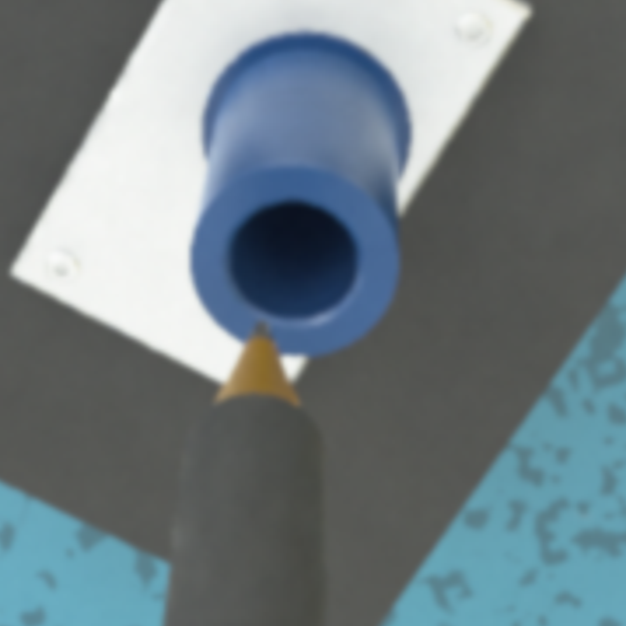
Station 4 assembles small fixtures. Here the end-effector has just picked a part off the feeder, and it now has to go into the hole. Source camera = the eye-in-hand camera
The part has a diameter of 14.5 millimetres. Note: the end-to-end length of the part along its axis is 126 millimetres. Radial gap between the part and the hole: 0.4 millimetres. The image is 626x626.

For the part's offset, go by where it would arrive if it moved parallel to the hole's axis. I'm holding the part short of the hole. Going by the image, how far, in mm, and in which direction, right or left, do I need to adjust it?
2.9 mm, right
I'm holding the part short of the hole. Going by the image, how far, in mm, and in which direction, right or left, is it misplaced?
2.9 mm, left
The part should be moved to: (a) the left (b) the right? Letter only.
b
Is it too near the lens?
No
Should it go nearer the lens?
Yes
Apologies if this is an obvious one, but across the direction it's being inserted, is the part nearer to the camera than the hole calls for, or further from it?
further
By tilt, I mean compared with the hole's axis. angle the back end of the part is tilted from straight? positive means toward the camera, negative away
+2°
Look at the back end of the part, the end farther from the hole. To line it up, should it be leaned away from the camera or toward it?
Away
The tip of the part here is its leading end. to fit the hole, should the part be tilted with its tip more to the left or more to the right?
right
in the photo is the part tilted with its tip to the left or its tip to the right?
left
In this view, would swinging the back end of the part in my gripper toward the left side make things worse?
No
